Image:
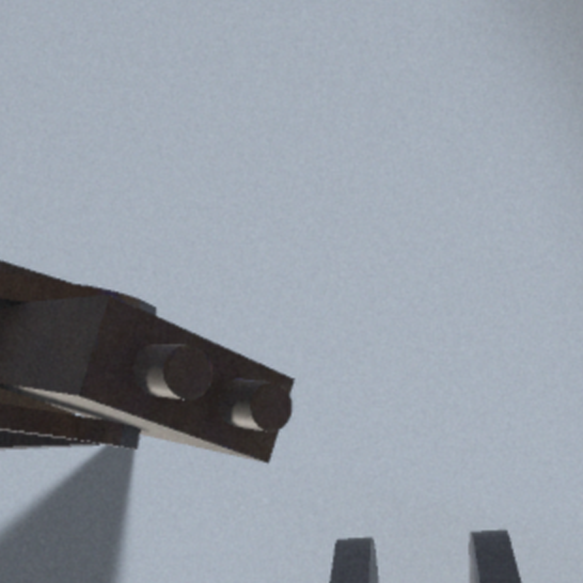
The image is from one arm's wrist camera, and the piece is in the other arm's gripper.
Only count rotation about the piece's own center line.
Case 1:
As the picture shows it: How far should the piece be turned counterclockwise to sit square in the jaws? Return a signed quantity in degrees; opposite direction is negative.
8
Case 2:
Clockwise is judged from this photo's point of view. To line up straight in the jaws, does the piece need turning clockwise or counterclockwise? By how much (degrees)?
Counterclockwise, 8°
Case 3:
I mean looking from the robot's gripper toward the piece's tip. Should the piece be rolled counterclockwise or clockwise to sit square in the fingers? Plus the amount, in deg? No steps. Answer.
Clockwise, 8°
